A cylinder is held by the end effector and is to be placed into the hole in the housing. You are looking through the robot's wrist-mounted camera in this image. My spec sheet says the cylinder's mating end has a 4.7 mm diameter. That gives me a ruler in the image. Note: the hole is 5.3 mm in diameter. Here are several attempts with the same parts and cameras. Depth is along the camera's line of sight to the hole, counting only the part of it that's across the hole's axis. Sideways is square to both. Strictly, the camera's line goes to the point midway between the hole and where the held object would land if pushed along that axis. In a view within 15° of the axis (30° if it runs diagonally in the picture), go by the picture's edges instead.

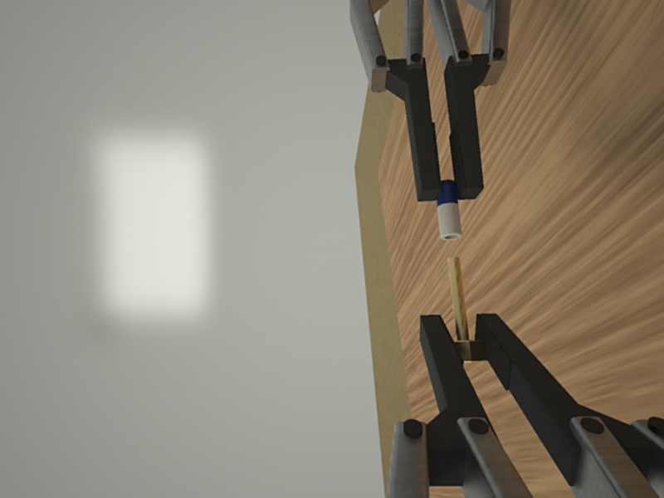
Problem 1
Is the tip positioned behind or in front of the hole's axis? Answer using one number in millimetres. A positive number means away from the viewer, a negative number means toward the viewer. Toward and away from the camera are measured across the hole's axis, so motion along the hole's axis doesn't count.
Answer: 0.0
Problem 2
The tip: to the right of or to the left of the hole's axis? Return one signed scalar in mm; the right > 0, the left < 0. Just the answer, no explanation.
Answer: 0.0
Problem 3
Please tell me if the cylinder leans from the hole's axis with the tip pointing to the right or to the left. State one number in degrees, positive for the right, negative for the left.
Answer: 0
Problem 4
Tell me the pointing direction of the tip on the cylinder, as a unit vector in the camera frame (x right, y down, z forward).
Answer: [-0.02, -0.96, 0.28]

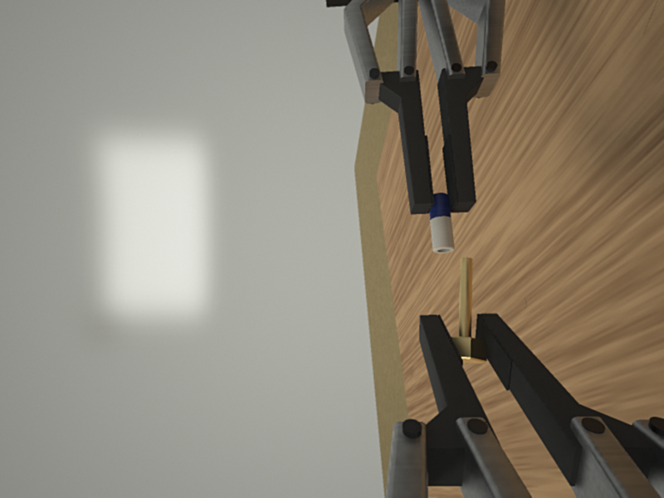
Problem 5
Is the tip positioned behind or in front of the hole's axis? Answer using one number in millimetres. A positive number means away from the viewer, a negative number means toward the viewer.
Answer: 3.0
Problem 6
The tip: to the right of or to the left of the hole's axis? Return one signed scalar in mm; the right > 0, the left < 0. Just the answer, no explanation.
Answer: 8.4
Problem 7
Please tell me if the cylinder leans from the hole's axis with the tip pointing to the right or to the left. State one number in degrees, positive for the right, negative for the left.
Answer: 8
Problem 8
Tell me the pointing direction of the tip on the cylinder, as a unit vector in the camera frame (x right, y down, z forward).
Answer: [0.15, -0.93, 0.34]

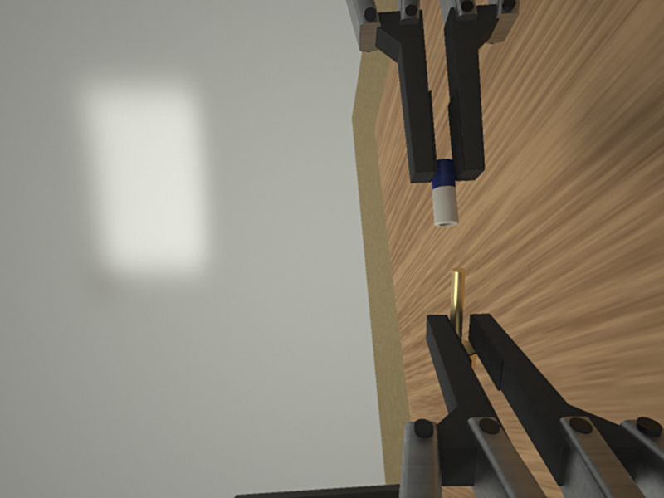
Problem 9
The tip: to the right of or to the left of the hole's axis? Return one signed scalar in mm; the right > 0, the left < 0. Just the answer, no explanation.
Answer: 2.9
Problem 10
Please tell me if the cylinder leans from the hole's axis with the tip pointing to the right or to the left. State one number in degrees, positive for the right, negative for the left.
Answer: 6
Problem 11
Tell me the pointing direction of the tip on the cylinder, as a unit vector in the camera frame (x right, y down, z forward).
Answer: [-0.07, -0.94, -0.32]

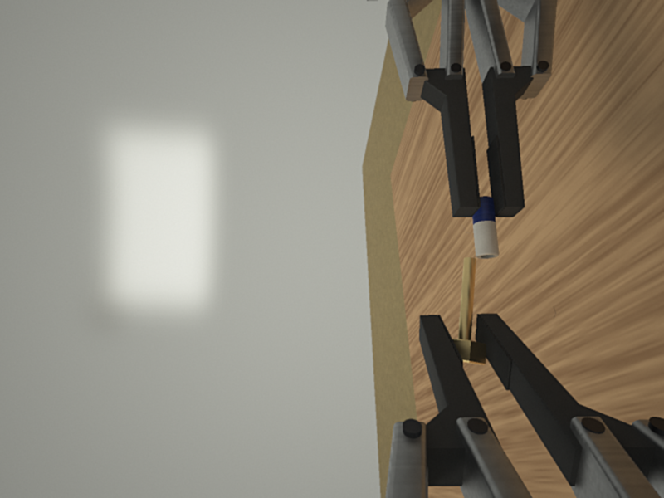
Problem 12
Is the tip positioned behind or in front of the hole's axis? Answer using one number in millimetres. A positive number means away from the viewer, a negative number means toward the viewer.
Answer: 0.2
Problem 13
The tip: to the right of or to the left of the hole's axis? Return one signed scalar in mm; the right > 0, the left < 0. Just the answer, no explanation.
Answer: -6.5
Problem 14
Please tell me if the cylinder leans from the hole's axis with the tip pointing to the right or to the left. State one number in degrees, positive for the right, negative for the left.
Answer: 8
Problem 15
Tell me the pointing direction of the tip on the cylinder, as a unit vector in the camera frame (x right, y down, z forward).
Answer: [0.16, -0.95, 0.26]

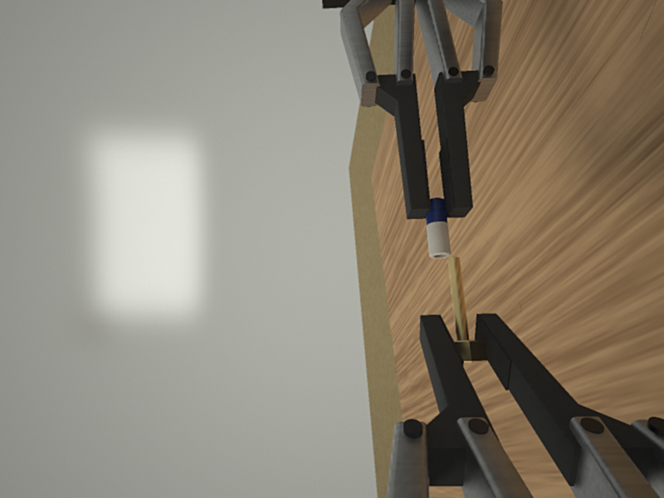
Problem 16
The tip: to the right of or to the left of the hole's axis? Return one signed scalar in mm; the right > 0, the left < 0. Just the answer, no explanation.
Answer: 5.0
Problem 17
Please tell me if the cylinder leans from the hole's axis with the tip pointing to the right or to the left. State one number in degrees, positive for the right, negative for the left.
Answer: 0
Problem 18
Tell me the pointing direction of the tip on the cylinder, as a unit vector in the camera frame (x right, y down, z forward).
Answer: [-0.02, -0.96, 0.28]

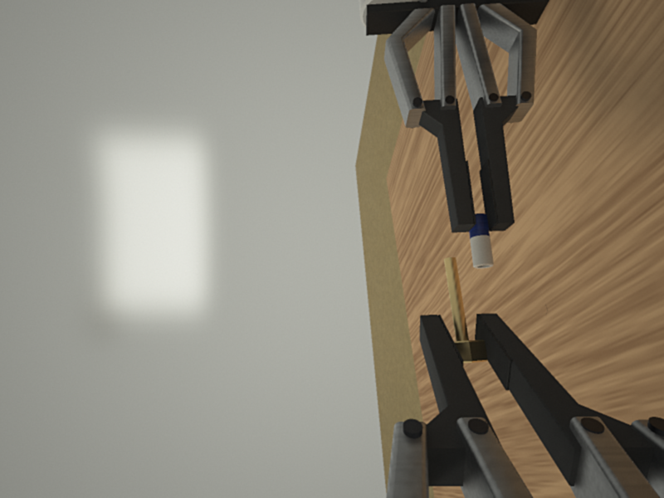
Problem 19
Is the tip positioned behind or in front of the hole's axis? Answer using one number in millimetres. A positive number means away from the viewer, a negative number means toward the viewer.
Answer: -23.8
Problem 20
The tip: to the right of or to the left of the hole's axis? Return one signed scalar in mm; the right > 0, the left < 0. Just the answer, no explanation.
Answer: -13.0
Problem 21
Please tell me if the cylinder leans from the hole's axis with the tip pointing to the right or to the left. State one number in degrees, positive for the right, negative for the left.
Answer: -2
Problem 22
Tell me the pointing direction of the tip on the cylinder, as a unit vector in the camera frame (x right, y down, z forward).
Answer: [-0.06, -0.96, 0.28]

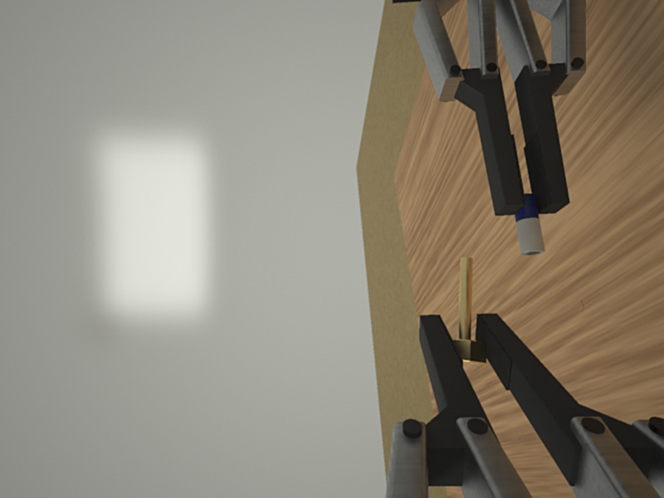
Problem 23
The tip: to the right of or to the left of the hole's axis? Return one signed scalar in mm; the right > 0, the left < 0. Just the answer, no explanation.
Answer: -24.2
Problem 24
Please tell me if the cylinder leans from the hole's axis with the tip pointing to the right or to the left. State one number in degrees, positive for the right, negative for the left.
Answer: 8
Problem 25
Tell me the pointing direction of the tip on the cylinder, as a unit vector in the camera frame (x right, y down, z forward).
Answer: [0.13, -0.95, 0.27]

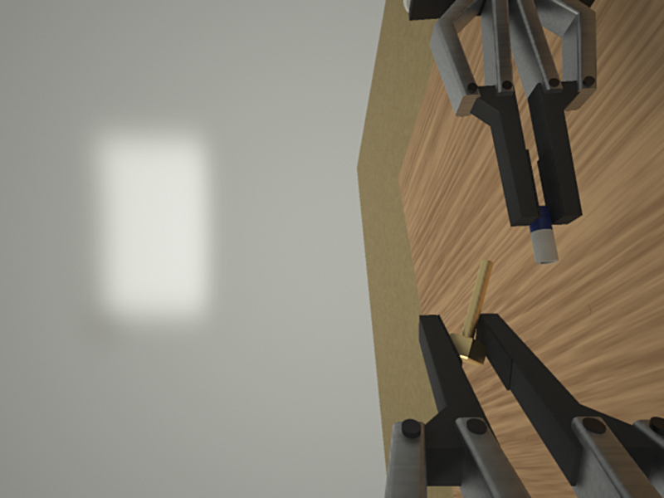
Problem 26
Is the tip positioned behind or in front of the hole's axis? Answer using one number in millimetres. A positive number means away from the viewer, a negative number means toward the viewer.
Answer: -18.5
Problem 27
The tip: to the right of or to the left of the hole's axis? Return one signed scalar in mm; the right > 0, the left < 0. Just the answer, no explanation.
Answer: -21.6
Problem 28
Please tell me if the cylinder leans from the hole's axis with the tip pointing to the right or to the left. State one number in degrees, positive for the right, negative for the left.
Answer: 19
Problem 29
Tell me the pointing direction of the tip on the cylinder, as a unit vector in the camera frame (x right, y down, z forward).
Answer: [0.36, -0.90, 0.26]
